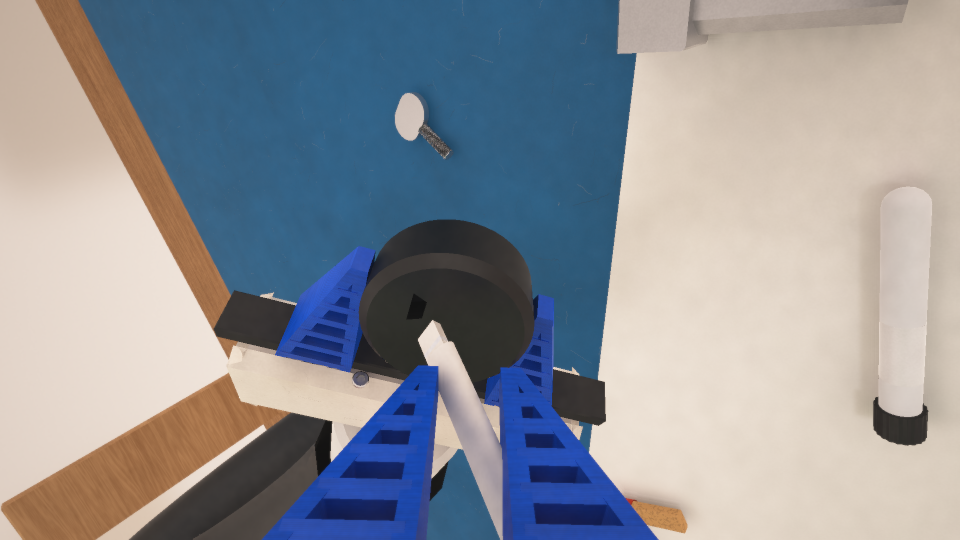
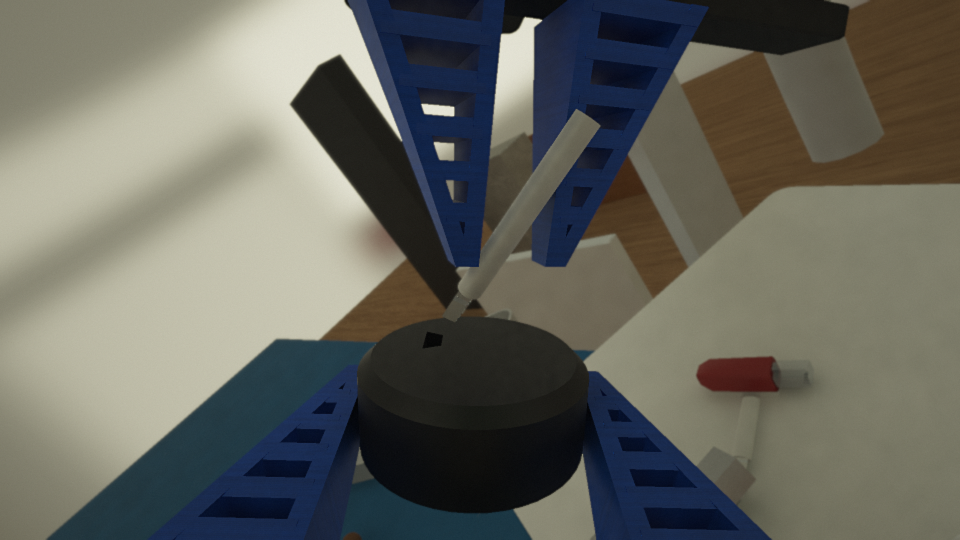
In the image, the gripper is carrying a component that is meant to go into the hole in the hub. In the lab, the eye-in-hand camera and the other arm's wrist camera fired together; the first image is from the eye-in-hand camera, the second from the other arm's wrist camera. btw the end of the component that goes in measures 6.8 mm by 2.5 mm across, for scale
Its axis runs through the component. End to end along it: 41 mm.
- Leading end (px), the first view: (429, 329)
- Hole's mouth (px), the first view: (417, 308)
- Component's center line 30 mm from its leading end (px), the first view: (489, 466)
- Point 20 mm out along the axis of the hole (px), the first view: (400, 379)
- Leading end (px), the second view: (453, 314)
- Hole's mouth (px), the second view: (433, 339)
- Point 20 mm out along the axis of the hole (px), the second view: (433, 235)
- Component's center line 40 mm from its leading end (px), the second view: (583, 124)
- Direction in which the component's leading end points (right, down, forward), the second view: [-0.53, 0.78, 0.33]
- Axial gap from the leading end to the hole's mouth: 5.2 mm
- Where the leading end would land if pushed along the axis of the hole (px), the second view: (452, 340)
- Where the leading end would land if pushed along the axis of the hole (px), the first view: (432, 313)

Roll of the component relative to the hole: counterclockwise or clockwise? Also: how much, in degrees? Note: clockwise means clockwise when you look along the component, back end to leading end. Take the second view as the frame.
Clockwise, 15°

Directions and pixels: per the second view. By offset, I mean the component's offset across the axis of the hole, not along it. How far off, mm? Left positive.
-3.6 mm

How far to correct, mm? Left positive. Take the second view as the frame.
3.6 mm

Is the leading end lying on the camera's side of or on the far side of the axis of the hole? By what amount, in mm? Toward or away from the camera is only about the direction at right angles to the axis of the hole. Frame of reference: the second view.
Camera's side, 0.4 mm

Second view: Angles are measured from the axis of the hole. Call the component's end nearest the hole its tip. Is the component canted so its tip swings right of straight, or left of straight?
Left

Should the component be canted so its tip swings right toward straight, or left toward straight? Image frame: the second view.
Right

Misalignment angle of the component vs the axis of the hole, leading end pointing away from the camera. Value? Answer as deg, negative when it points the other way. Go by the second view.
+11

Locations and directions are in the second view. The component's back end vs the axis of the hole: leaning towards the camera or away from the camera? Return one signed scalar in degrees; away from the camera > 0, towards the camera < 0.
-11
